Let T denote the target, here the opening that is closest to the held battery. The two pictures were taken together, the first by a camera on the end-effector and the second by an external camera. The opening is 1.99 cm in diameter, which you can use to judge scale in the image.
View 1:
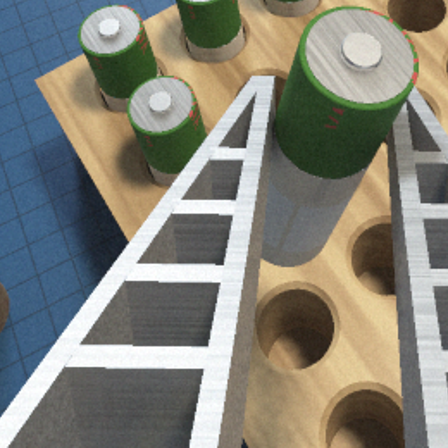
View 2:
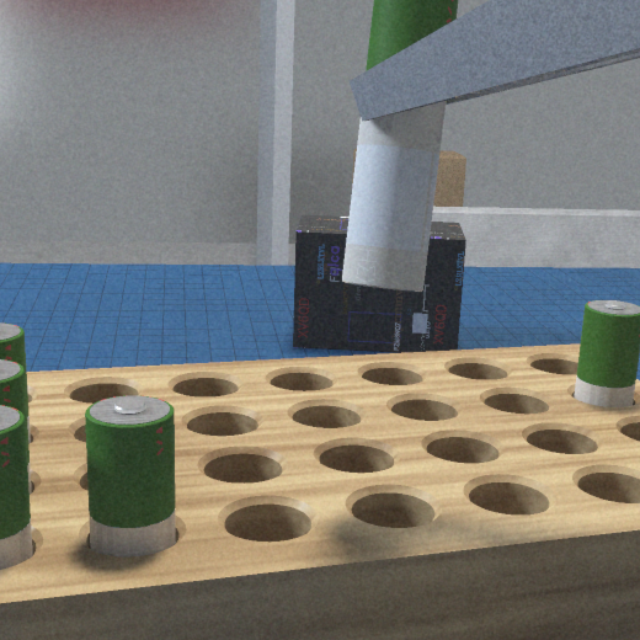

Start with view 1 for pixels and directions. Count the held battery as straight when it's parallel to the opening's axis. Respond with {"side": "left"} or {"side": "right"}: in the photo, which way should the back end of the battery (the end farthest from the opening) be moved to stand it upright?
{"side": "left"}

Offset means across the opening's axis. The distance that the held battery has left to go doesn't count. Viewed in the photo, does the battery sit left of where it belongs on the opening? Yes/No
No

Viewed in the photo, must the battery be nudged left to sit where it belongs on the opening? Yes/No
Yes

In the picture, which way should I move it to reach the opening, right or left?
left

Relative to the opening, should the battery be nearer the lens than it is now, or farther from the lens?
Nearer
